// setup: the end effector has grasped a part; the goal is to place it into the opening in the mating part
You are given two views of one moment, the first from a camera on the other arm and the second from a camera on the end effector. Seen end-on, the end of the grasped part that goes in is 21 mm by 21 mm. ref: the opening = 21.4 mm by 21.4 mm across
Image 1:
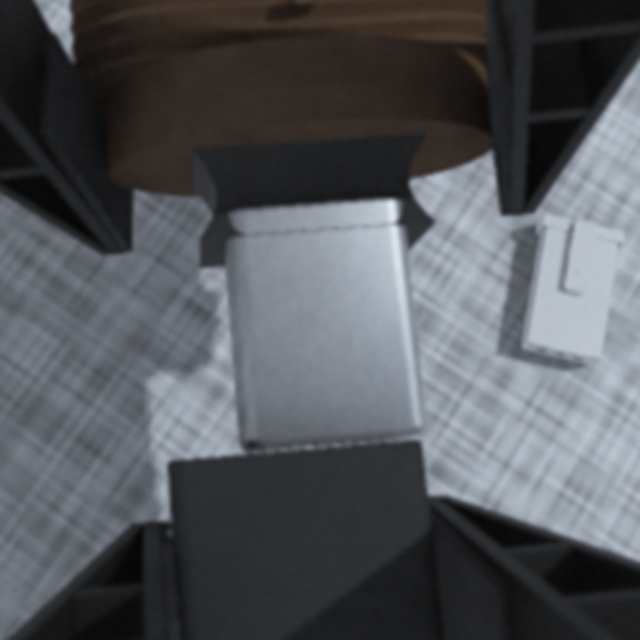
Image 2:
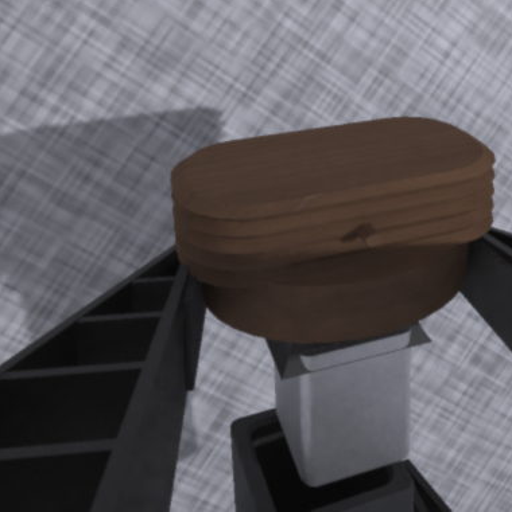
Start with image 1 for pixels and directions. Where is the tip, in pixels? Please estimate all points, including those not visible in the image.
[329, 443]

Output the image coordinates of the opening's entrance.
[285, 451]

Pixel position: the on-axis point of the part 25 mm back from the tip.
[309, 238]

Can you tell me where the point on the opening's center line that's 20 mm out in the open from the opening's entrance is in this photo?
[270, 282]

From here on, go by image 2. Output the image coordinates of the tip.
[340, 432]

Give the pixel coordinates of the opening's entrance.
[317, 451]

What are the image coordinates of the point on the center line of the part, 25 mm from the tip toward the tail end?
[338, 318]

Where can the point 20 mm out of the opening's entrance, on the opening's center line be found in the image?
[314, 359]

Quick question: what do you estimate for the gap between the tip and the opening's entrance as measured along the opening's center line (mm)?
0

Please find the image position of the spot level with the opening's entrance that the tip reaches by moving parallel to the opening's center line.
[340, 434]

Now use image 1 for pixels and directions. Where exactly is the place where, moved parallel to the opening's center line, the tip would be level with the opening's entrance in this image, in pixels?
[329, 447]

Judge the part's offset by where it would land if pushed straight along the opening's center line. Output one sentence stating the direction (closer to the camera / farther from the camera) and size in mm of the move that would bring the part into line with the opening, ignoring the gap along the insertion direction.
Move it 3 mm closer to the camera.

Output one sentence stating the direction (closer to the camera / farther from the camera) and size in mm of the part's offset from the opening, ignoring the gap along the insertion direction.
The part is 3 mm farther from the camera.

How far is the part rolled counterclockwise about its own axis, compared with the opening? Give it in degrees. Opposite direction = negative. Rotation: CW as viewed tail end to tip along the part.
-2

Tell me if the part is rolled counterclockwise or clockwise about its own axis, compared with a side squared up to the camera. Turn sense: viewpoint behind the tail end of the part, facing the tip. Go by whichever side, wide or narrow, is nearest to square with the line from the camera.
Counterclockwise

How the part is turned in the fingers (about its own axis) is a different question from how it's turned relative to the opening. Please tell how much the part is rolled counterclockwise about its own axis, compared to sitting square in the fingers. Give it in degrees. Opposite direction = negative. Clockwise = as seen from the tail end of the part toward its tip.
12

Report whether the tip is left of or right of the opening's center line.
Right

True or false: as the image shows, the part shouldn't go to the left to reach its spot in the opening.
False
